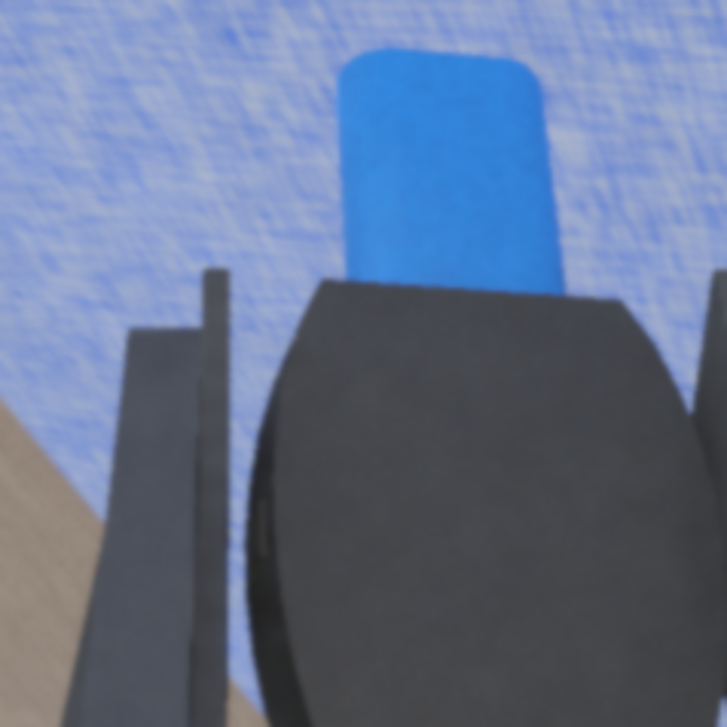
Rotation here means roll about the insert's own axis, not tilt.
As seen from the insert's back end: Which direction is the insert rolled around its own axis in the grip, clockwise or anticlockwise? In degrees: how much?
10° clockwise
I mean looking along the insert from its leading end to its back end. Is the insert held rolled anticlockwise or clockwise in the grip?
anticlockwise
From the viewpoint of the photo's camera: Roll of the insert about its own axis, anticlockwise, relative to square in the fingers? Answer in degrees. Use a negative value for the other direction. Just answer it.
-10
